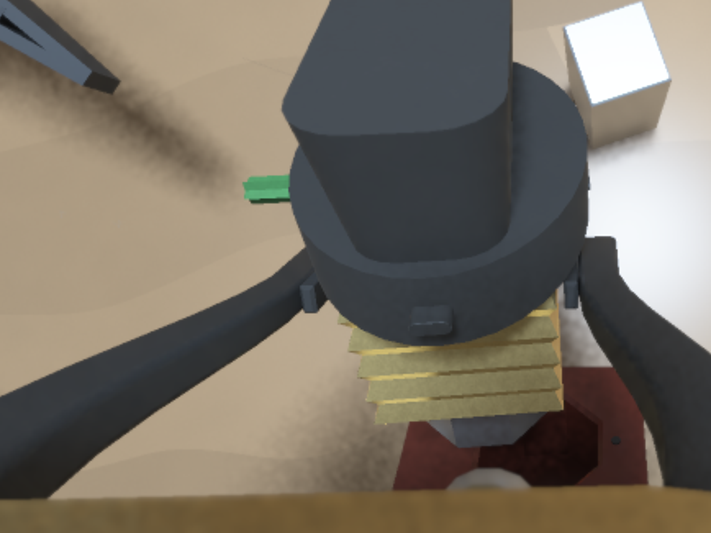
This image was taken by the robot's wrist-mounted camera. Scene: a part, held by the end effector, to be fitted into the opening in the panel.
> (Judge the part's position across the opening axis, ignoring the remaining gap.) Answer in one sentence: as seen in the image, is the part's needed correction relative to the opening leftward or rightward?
Its needed correction is rightward.
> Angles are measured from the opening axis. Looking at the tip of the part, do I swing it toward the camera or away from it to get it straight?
Toward
